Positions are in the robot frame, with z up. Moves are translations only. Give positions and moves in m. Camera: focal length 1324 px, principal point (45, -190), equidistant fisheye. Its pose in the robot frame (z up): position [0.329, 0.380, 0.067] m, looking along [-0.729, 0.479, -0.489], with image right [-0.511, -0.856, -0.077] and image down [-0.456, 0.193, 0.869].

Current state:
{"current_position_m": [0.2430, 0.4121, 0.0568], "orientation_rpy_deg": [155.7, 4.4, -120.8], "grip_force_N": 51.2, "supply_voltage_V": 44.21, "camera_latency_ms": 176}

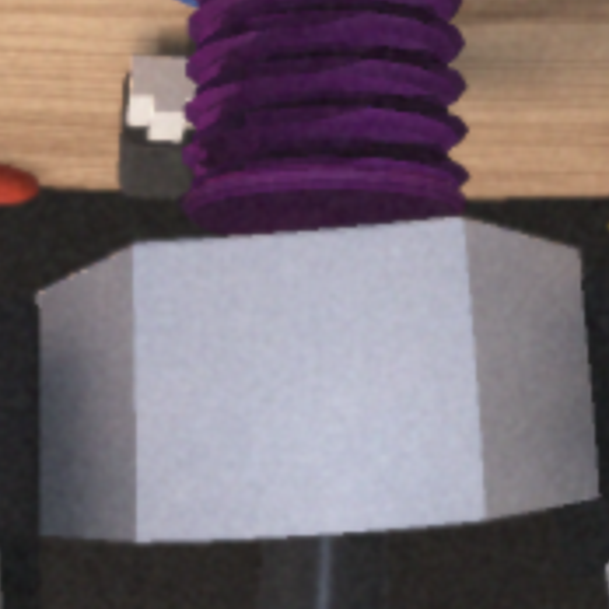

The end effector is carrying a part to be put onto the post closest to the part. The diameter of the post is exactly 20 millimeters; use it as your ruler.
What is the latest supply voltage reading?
44.21 V

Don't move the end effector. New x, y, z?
[0.2430, 0.4121, 0.0568]

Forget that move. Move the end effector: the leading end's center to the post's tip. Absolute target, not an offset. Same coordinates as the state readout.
[0.2429, 0.4109, 0.0530]
